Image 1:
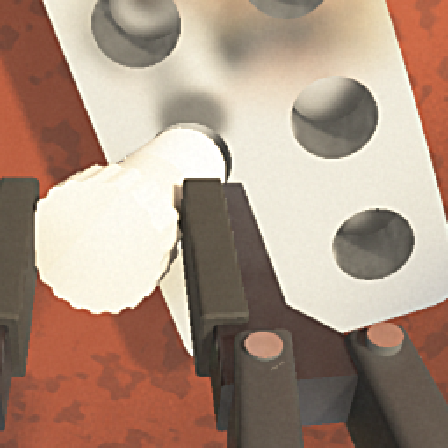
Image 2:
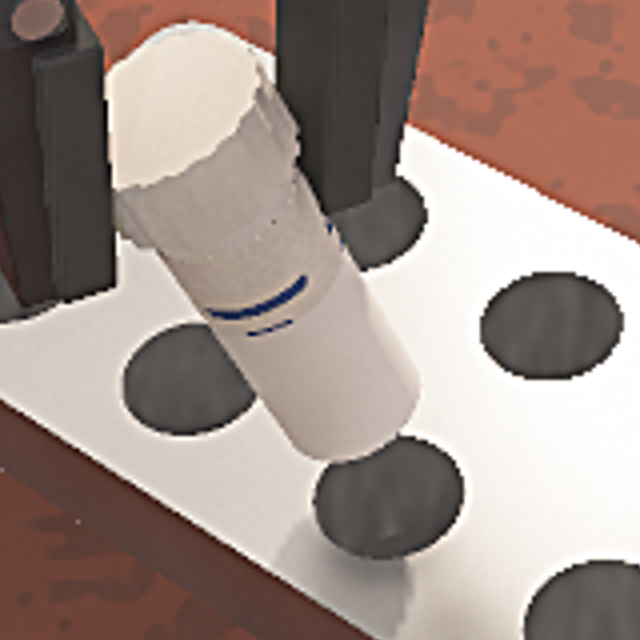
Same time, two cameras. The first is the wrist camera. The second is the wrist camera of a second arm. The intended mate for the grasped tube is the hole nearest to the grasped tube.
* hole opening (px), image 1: (188, 163)
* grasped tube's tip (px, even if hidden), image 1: (184, 169)
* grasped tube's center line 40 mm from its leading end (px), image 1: (111, 232)
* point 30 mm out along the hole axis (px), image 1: (174, 232)
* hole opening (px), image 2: (388, 495)
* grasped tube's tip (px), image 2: (356, 408)
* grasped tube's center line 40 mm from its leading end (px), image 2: (196, 162)
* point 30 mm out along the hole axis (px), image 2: (350, 332)
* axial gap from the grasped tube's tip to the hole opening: 12 mm
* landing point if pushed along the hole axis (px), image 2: (371, 471)
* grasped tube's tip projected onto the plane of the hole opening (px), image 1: (189, 144)
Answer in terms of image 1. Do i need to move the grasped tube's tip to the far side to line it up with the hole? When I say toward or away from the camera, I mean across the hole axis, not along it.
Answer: yes
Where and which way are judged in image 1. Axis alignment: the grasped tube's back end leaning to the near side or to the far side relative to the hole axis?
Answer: near side
